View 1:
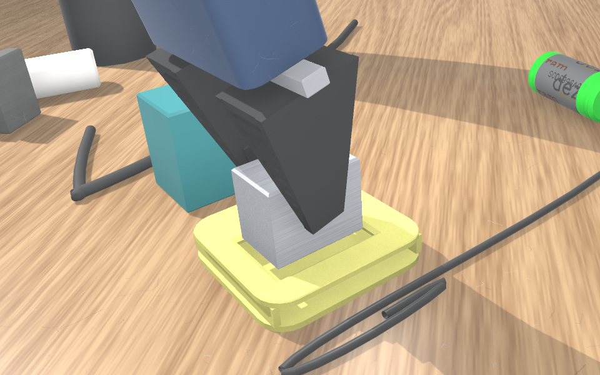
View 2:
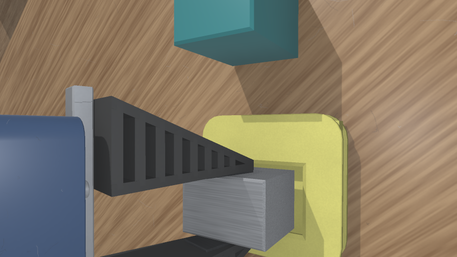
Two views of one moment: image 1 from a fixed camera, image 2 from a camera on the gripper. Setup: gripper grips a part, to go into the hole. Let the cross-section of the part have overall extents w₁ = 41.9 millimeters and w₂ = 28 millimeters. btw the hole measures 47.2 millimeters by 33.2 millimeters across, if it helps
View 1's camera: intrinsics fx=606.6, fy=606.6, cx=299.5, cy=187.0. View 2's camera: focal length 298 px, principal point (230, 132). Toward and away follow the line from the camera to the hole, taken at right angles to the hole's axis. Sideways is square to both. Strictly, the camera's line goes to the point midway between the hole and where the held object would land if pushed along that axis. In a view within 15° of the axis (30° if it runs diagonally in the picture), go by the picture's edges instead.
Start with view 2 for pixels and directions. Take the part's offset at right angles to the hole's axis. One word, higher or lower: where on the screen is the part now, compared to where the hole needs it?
higher
